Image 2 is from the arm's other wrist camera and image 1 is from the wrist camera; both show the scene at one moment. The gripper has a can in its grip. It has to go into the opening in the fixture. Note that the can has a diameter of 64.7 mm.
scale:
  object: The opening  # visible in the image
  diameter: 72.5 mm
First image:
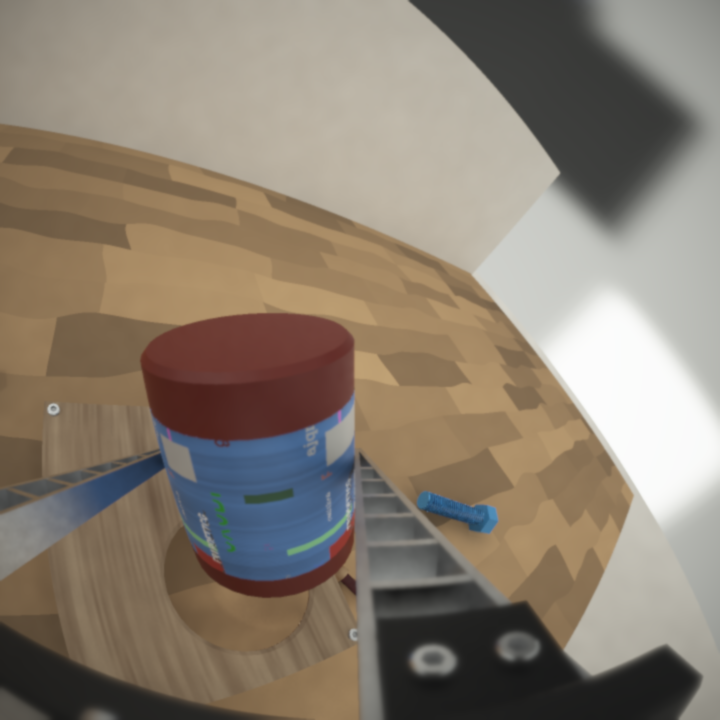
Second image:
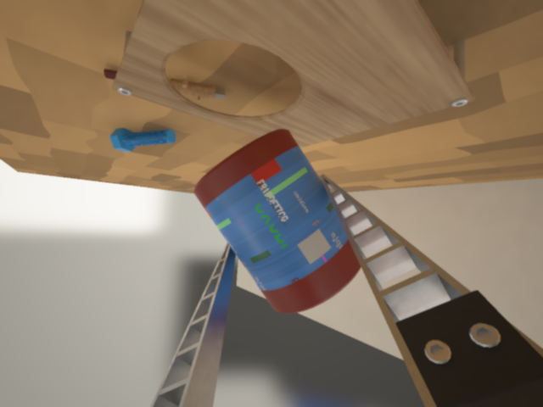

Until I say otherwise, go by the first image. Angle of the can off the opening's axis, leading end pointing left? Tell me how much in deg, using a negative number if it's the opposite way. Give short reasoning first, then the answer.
Leading end at (273, 535)
50 mm back along its center line: (256, 430)
If it were straight, that would be at (336, 485)
The difference has a component of 78.0 px left
At about 3.04 px/mm, that's 78.0 / 3.04 = 25.7 mm
Its tail end leans asin(25.7 / 50) = 31° that way, so its leading end points right
Final answer: -31

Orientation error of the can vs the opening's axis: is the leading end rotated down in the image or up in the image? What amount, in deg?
Down, 19°

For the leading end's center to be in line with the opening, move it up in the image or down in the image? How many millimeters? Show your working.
Leading end at (273, 535), opening at (241, 576)
Gap along the axis ≈ 36.2 mm
Pushed straight in, it lands at (244, 557)
Its miss has a component of 20.0 px up in the image
Scale that way ≈ 1.92 px/mm
Offset = 20.0 / 1.92 = 10.4 mm
Final answer: Down, 10.4 mm

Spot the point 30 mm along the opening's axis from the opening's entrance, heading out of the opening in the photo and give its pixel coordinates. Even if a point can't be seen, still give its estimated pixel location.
(264, 562)

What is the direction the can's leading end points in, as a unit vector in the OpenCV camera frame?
[-0.01, 0.95, 0.32]

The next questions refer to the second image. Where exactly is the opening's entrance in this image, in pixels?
(235, 91)

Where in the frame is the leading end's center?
(240, 160)

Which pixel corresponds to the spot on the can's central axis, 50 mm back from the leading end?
(287, 231)

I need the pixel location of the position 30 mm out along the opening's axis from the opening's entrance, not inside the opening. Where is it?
(232, 144)

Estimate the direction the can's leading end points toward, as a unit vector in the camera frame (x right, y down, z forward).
[-0.55, -0.83, -0.06]

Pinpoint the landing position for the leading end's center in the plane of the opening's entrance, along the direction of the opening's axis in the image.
(244, 100)

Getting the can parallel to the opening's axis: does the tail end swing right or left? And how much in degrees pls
Left, 38°
